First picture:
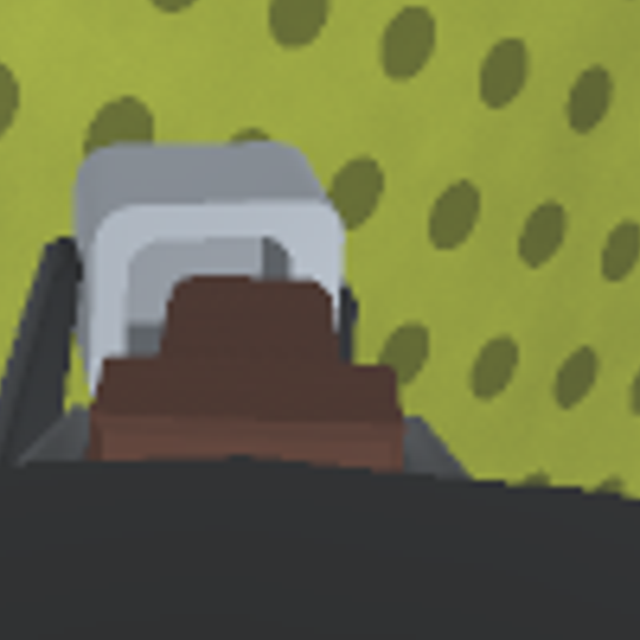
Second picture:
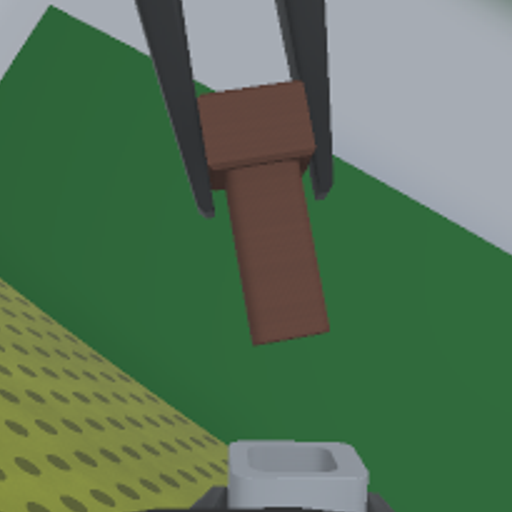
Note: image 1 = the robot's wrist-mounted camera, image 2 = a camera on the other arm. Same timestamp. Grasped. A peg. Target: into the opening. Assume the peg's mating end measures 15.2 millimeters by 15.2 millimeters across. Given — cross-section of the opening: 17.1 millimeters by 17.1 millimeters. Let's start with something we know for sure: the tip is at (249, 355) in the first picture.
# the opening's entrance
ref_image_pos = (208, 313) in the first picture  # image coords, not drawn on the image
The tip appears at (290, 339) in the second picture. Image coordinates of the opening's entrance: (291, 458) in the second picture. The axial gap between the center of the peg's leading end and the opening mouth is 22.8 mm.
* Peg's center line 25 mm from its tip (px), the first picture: (245, 446)
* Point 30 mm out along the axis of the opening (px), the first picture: (266, 459)
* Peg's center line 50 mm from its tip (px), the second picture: (248, 102)
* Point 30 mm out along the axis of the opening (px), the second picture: (298, 308)
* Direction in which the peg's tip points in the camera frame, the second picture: [0.18, 0.97, -0.13]
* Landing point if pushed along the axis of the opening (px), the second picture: (285, 448)
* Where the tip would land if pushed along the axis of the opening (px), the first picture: (206, 251)
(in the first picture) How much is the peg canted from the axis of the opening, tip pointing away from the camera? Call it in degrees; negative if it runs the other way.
14
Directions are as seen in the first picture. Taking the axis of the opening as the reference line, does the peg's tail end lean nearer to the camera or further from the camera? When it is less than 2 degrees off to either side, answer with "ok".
Nearer
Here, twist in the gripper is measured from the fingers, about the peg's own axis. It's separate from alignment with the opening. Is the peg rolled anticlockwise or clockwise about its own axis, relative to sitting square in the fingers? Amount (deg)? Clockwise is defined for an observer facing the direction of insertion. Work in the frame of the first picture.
0 degrees
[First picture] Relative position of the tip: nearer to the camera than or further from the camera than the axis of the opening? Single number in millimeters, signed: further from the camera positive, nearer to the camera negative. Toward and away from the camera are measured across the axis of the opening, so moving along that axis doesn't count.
-6.8
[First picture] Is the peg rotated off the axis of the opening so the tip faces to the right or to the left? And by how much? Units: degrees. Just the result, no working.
Right, 7 degrees
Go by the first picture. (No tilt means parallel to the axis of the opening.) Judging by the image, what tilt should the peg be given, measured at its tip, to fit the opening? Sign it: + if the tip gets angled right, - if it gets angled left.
-7°
